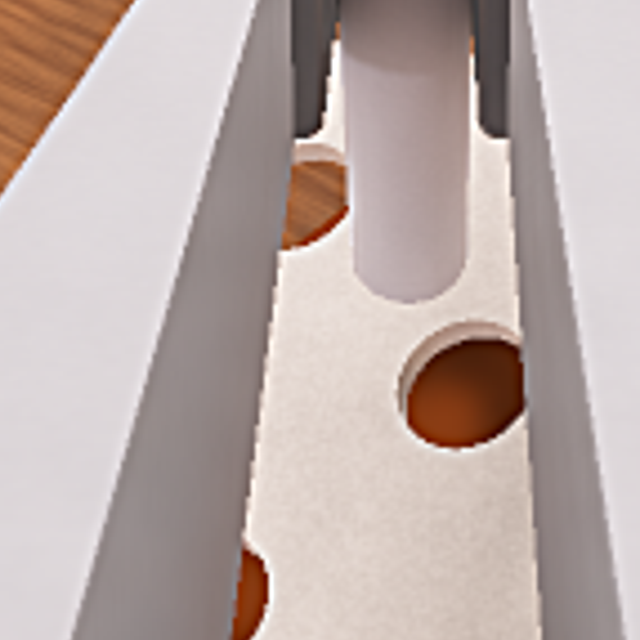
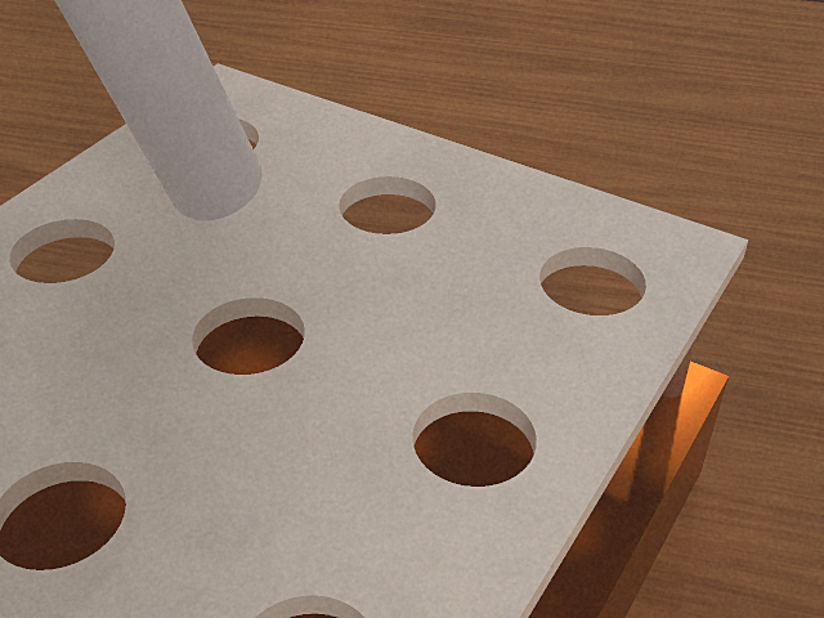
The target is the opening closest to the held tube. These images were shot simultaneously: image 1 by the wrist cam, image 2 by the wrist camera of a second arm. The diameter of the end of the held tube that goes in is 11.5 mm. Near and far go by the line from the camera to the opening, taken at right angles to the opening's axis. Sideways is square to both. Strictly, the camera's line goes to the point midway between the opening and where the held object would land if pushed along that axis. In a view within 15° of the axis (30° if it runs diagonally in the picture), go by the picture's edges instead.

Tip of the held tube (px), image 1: [409, 258]
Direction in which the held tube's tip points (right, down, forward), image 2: [0.26, 0.65, 0.71]
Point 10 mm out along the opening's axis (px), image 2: [240, 279]
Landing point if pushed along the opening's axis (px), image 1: [473, 382]
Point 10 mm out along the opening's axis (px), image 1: [440, 334]
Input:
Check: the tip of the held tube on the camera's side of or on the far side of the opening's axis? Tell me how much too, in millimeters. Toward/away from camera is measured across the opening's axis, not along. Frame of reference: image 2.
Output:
0 mm
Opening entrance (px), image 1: [465, 382]
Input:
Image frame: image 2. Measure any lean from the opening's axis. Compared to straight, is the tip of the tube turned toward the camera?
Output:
No
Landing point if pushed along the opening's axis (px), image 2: [242, 336]
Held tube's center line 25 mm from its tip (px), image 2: [127, 15]
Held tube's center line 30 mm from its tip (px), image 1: [405, 67]
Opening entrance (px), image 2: [248, 334]
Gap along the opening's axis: 24 mm
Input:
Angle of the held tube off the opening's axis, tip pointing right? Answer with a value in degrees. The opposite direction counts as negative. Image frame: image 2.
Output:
16
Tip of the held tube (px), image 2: [220, 190]
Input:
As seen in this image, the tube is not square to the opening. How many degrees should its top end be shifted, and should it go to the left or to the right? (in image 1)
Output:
14 degrees, to the left
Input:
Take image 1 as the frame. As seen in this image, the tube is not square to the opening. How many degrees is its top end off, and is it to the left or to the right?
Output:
14 degrees, to the right
